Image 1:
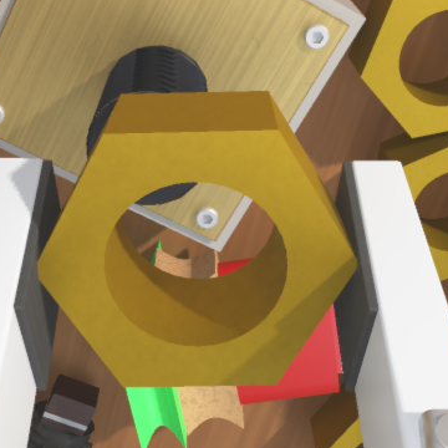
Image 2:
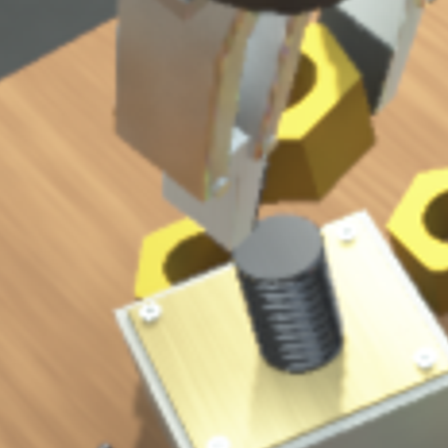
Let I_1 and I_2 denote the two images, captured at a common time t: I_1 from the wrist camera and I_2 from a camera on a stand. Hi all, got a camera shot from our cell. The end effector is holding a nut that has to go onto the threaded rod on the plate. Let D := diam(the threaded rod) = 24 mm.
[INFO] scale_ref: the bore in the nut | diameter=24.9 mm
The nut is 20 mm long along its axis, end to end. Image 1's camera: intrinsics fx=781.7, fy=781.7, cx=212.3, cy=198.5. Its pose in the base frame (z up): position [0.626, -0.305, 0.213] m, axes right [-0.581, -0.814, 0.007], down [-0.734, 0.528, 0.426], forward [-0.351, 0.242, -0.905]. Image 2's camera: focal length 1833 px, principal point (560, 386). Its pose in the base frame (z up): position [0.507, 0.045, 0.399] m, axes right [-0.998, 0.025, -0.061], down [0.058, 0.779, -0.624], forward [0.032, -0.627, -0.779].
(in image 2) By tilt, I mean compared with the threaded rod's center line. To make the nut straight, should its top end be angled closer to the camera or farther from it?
It should be angled closer to the camera.
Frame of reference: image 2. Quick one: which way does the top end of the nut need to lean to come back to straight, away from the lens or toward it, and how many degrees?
Toward the lens, 2°
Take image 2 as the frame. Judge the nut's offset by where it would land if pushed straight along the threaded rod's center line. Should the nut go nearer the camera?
Yes
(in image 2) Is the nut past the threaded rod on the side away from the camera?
Yes
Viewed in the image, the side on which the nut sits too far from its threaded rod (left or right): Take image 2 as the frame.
Right
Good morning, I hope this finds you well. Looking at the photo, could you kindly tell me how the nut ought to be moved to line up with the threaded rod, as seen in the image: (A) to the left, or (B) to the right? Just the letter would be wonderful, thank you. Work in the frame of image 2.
A
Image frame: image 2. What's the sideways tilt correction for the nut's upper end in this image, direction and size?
Right, 2°
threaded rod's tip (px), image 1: (146, 151)
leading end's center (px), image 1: (198, 209)
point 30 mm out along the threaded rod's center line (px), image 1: (133, 224)
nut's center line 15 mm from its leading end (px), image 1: (196, 250)
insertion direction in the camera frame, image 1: [-0.01, -0.43, 0.90]
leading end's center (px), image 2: (285, 147)
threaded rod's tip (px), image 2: (277, 246)
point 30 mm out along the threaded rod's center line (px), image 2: (254, 157)
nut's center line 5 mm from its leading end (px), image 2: (280, 131)
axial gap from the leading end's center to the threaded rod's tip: 24.9 mm
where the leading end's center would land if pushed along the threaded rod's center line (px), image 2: (303, 220)
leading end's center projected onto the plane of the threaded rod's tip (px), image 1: (199, 151)
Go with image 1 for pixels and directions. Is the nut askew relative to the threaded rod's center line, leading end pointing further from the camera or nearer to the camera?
further
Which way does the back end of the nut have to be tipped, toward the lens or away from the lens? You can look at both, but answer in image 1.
Away from the lens
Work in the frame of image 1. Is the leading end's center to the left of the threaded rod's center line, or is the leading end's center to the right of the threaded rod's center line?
right
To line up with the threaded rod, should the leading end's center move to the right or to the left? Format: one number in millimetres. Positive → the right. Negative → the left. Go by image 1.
-9.9
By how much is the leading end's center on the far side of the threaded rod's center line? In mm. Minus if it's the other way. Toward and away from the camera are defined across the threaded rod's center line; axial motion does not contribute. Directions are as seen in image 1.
-1.2
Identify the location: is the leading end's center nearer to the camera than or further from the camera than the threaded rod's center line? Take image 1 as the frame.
nearer
